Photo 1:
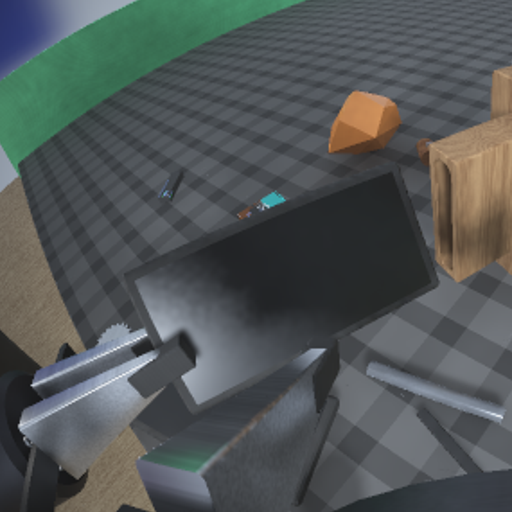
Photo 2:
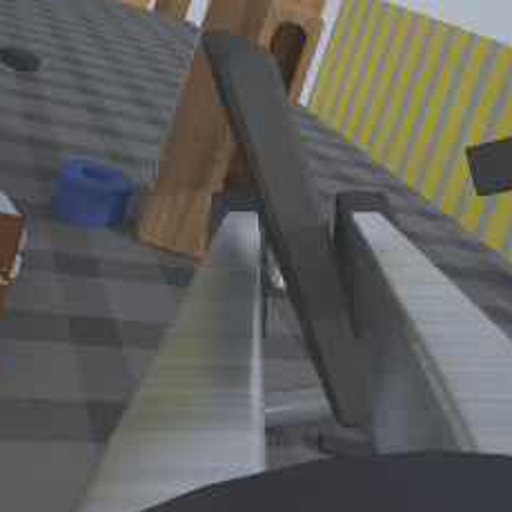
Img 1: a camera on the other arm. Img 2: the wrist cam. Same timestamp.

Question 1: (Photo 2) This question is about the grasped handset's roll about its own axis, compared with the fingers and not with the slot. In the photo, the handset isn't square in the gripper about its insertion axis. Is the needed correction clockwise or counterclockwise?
Clockwise

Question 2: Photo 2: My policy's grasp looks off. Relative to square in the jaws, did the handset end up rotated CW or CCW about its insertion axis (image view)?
CCW

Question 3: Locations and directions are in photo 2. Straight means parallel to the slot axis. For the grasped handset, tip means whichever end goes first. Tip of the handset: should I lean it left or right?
Right.

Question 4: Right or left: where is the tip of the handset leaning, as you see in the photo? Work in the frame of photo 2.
left

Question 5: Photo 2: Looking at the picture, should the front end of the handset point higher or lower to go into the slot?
higher

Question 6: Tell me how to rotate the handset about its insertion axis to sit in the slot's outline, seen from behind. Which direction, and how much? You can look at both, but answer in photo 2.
Clockwise, 36 degrees

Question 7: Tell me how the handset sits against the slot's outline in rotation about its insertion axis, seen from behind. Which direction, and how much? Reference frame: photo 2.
Counterclockwise, 36 degrees

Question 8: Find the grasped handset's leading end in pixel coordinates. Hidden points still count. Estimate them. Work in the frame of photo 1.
x=416, y=224

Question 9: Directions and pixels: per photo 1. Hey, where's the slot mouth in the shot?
x=444, y=220

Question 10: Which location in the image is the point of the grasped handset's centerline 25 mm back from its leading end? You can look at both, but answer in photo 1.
x=373, y=244

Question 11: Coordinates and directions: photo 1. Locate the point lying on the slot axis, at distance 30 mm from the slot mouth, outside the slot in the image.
x=392, y=246

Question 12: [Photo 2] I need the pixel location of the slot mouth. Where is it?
x=262, y=116

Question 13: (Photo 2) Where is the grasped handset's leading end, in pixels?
x=241, y=122

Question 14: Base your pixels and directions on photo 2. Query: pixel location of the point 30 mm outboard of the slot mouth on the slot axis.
x=266, y=137

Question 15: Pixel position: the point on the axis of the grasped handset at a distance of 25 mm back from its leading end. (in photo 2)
x=248, y=133

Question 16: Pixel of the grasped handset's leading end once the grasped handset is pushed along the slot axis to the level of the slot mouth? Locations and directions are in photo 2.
x=241, y=114

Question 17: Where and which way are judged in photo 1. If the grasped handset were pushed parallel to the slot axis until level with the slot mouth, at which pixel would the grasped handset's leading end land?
x=435, y=214
